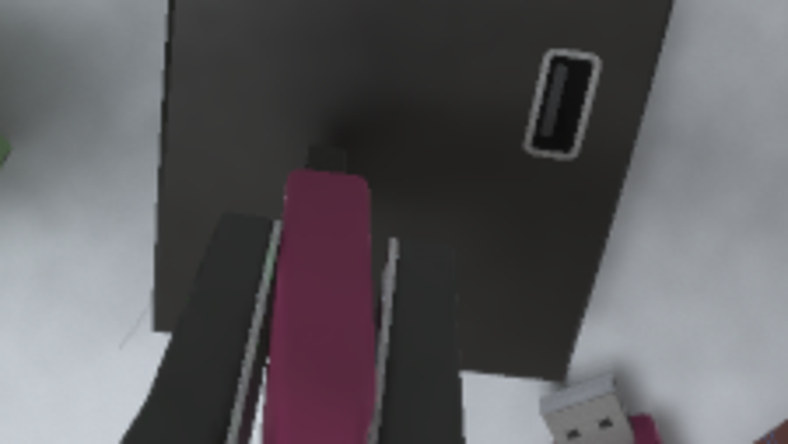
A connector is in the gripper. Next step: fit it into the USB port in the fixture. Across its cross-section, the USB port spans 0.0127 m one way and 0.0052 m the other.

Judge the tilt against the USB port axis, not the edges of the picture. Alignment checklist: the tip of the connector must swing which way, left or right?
right
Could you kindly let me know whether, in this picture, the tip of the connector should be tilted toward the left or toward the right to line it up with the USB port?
The tip should be tilted toward the right.
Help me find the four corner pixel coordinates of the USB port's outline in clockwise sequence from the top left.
(551, 53), (595, 60), (571, 154), (529, 148)
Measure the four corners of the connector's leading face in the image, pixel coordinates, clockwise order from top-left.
(308, 143), (346, 147), (333, 235), (297, 231)
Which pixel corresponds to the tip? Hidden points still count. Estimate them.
(321, 190)
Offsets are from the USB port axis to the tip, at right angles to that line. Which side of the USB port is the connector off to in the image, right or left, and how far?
Left, 29.1 mm
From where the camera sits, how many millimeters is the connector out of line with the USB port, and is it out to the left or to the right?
29.1 mm, to the left
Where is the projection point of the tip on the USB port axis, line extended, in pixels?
(566, 124)
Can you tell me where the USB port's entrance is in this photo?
(562, 105)
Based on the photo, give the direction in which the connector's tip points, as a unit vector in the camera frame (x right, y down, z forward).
[-0.02, -0.48, 0.88]
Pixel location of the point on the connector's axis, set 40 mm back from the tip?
(314, 402)
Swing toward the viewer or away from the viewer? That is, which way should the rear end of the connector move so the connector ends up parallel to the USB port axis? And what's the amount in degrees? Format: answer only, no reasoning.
away, 2.6°
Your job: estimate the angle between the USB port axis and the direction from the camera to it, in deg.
28.0°
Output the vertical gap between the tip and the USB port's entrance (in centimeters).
0.50 cm
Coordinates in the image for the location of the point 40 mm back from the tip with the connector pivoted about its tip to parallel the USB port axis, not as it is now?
(292, 418)
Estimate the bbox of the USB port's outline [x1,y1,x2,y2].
[529, 53, 595, 154]
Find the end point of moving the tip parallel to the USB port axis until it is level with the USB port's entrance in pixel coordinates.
(323, 169)
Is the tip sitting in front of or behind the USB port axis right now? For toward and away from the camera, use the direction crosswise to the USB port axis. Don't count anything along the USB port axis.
behind
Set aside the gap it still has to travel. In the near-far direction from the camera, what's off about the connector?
It's too far from the camera.
